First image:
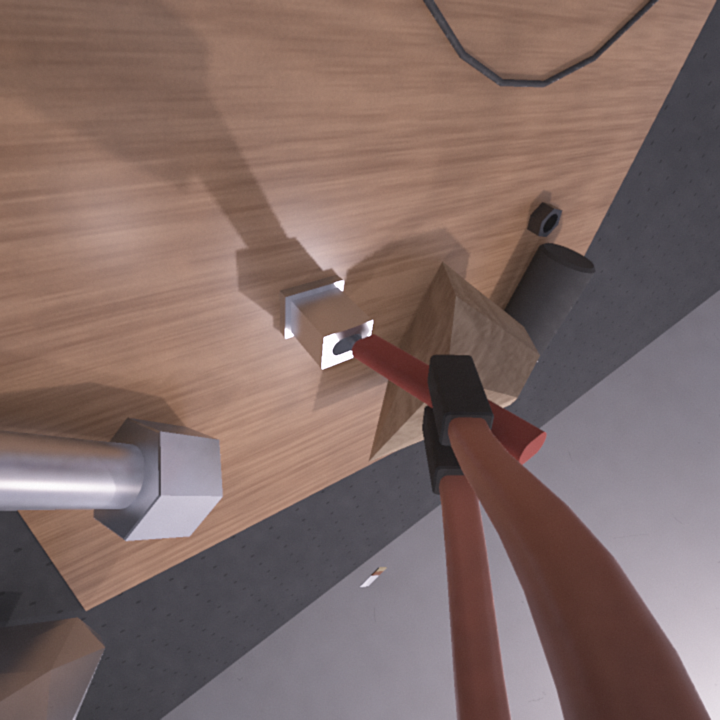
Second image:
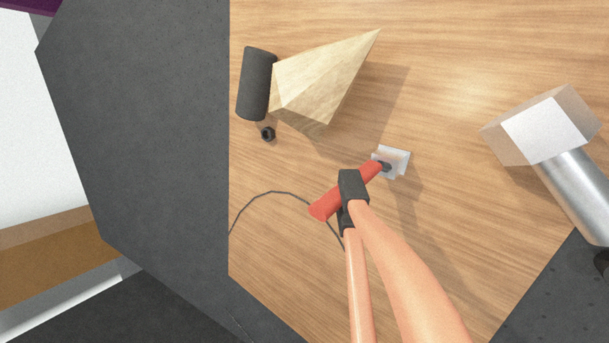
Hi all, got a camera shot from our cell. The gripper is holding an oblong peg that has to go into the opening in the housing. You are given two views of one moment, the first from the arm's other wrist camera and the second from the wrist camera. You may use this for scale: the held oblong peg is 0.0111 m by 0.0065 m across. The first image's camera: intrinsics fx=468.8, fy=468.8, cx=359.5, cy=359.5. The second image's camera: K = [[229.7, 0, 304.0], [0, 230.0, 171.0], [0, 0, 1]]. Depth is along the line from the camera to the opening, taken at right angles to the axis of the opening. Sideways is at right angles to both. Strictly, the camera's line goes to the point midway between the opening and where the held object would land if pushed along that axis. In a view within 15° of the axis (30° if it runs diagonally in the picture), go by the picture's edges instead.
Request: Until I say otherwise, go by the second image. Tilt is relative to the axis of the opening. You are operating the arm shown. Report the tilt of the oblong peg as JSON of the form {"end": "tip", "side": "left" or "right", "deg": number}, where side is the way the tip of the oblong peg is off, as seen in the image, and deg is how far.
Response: {"end": "tip", "side": "right", "deg": 7}

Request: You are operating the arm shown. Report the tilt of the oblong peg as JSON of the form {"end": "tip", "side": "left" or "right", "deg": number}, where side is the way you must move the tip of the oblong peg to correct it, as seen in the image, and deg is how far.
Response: {"end": "tip", "side": "left", "deg": 7}

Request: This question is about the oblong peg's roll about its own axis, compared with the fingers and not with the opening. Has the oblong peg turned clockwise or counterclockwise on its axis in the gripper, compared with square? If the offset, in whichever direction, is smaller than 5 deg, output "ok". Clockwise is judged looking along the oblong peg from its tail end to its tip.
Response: ok

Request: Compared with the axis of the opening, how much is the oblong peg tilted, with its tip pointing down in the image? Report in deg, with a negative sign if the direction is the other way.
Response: -10

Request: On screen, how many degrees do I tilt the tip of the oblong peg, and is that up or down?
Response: 10°, down
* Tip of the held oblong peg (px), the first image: [364, 346]
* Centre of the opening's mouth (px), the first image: [347, 344]
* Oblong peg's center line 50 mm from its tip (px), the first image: [499, 428]
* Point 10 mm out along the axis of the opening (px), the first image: [365, 364]
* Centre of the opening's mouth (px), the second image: [382, 166]
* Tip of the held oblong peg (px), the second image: [374, 165]
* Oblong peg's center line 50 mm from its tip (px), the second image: [328, 204]
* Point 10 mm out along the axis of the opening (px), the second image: [377, 170]
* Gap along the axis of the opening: 3.1 mm
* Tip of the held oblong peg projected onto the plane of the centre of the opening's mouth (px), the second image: [375, 164]
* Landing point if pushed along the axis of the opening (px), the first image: [359, 340]

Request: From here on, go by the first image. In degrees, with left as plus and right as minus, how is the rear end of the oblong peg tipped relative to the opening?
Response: -11°
